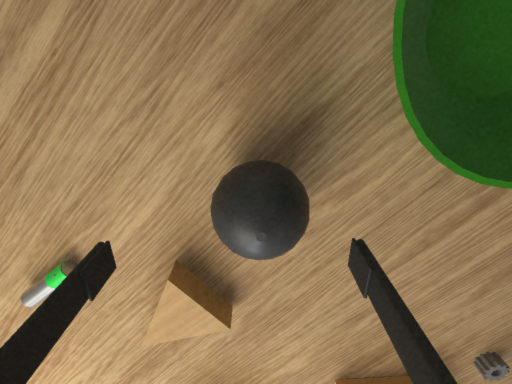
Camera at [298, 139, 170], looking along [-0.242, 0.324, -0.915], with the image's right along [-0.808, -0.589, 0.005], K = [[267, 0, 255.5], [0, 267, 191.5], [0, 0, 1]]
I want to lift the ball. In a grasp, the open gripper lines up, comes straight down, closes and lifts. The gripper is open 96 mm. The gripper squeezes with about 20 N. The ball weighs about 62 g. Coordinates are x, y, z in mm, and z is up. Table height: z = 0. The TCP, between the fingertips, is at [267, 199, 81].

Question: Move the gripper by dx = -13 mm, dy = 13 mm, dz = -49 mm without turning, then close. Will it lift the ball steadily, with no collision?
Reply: Yes.

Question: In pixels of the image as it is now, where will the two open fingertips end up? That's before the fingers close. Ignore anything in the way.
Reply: [163, 228] and [322, 227]

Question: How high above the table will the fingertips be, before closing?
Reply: 32 mm

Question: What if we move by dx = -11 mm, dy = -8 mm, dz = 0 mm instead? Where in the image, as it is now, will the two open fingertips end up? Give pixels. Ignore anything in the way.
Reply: [147, 254] and [382, 252]

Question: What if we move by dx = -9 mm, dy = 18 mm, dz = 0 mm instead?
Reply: [114, 291] and [334, 289]

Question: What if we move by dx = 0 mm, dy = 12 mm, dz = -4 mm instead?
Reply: [106, 267] and [327, 265]

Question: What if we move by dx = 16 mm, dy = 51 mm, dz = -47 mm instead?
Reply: [91, 250] and [247, 248]

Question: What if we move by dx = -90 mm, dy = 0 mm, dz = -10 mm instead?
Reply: [284, 324] and [467, 322]

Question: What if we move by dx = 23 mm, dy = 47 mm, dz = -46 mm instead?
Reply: [81, 241] and [241, 239]
